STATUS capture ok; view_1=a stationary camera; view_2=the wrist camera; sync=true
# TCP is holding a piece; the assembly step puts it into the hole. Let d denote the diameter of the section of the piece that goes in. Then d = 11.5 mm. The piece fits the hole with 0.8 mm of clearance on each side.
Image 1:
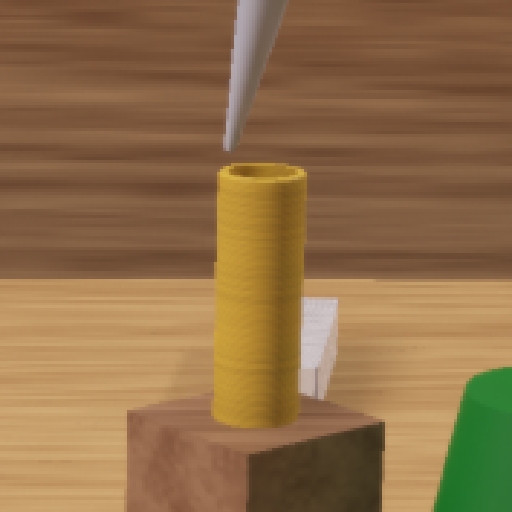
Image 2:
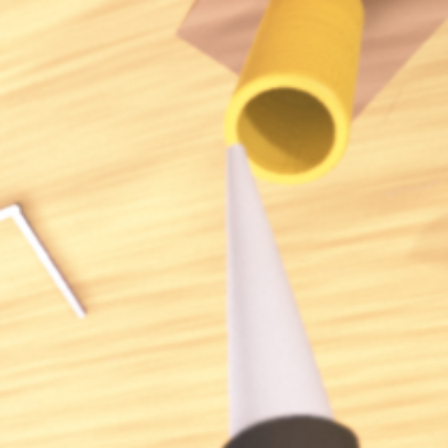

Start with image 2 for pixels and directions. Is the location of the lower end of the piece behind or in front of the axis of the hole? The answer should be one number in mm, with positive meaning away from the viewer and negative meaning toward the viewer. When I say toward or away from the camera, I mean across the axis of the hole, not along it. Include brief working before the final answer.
Image 2: tip at (235, 150), hole at (285, 131)
Image 1: tip at (229, 149), hole at (262, 171)
Let g be the gap along the axis, d the offset away from image 2's camera, and s the offset to the right in image 2
s ≈ -5.6 mm
In image 2 it looks 3.8 mm out along the axis: 0.45 g + 0.89 d + 0.04 s = 3.8
In image 1 it looks 3.9 mm out along the axis: 0.98 g - 0.18 d - 0.09 s = 3.9
Solving: g = 3.9 mm, d = 2.5 mm
Answer: 2.5

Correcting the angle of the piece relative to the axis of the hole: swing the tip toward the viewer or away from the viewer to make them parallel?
Away

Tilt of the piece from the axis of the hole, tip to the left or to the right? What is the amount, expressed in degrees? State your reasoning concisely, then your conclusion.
Tip at (235, 150)
30 mm back along its center line: (266, 337)
If it were straight, that would be at (192, 282)
The difference has a component of 86.7 px to the right
At about 9.41 px/mm, that's 86.7 / 9.41 = 9.2 mm
Its tail end leans asin(9.2 / 30) = 18° that way, so its tip points to the left
Answer: 18° left
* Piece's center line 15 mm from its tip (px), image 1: (245, 76)
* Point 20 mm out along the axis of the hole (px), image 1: (265, 60)
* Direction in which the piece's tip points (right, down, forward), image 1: [-0.17, 0.73, 0.67]
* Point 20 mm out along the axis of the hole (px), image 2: (267, 208)
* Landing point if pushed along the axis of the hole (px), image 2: (239, 137)
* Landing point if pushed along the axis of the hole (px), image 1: (229, 170)
